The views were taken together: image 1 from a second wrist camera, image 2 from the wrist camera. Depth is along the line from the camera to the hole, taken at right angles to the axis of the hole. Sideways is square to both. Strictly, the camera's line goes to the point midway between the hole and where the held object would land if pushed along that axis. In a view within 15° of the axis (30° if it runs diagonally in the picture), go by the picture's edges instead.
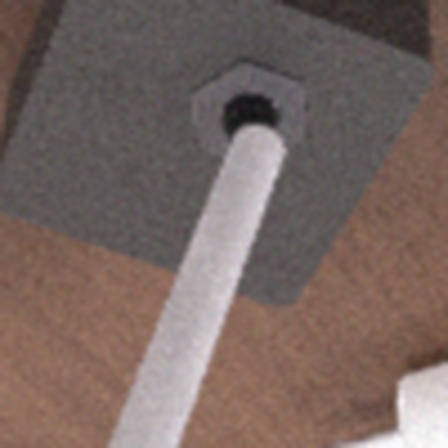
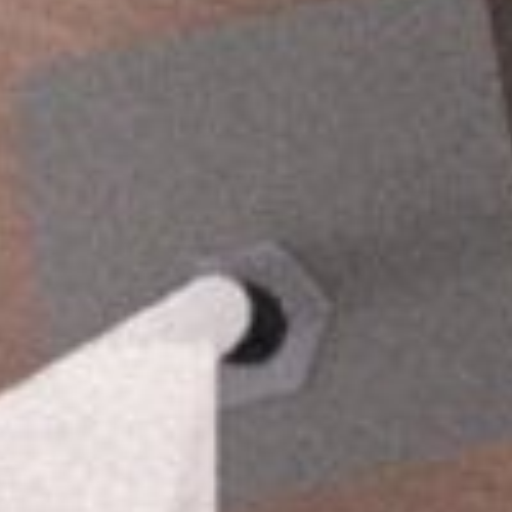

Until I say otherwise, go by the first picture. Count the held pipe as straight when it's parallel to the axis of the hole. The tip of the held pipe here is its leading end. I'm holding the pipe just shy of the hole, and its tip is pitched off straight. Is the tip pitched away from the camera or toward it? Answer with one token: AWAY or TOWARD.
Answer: AWAY

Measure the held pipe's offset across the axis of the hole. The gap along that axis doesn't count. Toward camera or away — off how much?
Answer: 2 mm away from the camera.

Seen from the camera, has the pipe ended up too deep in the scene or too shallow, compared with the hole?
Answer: Too deep

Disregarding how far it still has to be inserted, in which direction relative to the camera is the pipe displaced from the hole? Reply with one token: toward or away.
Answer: away

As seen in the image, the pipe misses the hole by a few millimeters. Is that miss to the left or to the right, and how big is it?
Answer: To the right, 1 mm

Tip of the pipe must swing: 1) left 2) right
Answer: 1

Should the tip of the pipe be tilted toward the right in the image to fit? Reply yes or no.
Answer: no
